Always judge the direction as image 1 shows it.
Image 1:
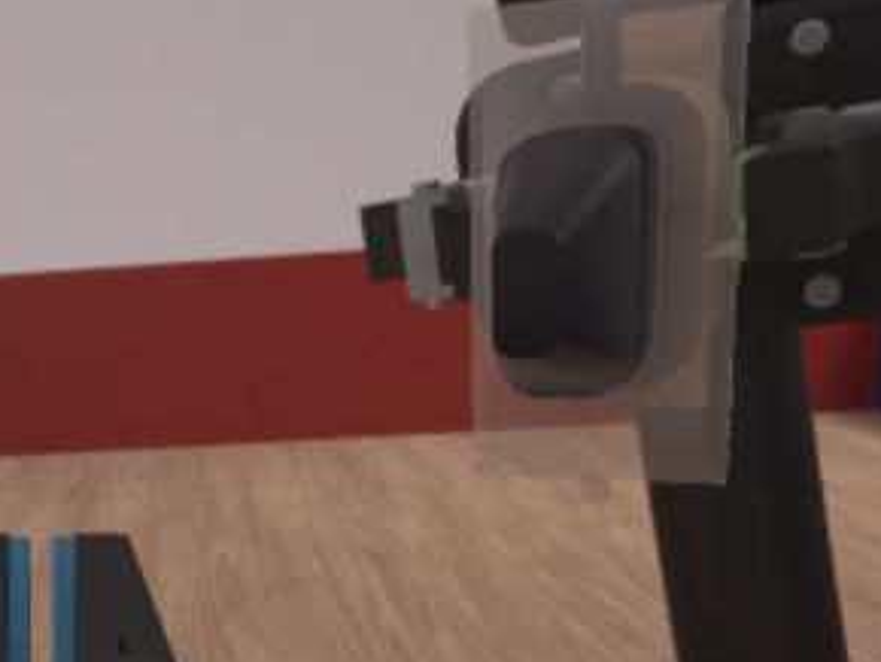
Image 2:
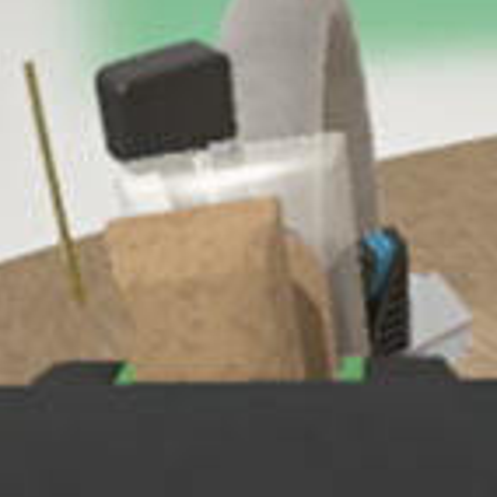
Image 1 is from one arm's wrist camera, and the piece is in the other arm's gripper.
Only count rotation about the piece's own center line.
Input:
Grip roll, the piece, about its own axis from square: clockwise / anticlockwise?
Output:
Clockwise
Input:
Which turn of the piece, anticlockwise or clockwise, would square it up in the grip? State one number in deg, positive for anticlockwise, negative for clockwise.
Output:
6
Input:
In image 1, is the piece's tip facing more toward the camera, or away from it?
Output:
Toward
